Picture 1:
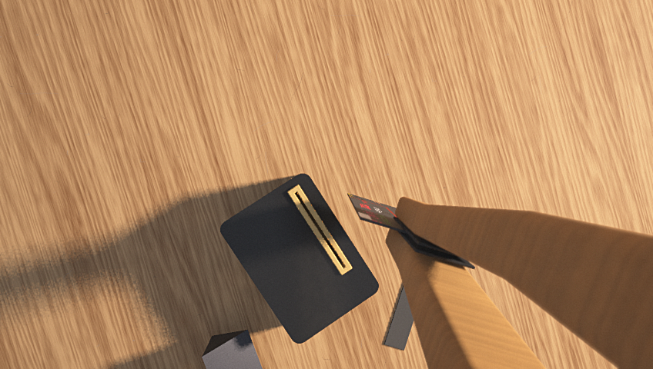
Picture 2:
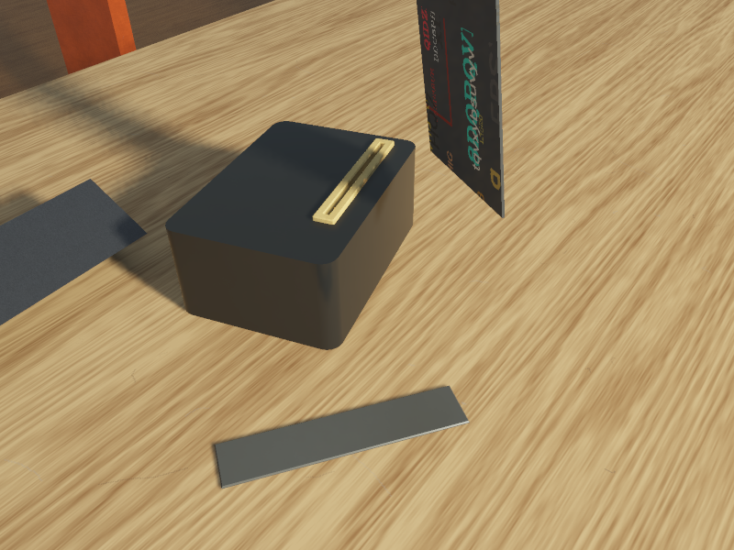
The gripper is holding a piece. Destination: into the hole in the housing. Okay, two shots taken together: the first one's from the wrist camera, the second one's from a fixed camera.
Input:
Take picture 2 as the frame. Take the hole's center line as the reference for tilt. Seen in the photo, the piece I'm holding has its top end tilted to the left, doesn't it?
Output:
Yes

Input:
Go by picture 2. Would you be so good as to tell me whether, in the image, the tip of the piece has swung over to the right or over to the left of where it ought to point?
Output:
It has swung 7° over to the right.

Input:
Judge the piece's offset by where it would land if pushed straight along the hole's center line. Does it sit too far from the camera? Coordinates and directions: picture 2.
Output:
No.

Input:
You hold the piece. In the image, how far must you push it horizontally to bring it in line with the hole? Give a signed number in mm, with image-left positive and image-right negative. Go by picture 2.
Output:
+37.3 mm

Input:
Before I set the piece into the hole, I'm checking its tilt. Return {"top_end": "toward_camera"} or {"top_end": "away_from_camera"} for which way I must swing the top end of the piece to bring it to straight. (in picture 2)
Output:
{"top_end": "toward_camera"}

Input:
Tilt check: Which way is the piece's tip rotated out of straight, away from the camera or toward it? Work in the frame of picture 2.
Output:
The tip is rotated 2° toward the camera.

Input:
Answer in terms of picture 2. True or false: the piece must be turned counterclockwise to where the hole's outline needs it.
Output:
False

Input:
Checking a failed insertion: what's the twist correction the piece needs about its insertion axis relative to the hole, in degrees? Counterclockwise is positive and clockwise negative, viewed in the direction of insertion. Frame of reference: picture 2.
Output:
-40°

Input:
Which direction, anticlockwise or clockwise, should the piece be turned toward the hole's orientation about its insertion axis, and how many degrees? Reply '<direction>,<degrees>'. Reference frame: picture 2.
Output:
clockwise,40
